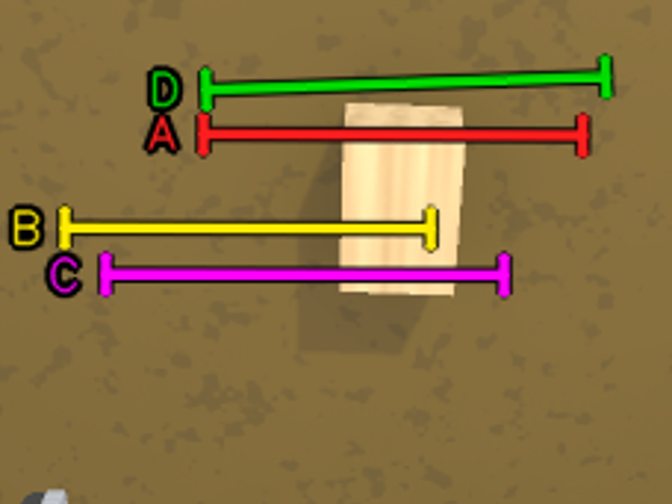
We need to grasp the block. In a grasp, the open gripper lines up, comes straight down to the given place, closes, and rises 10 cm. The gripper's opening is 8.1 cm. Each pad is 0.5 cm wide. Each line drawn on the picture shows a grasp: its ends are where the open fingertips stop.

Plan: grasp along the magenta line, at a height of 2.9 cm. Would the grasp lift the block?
No.
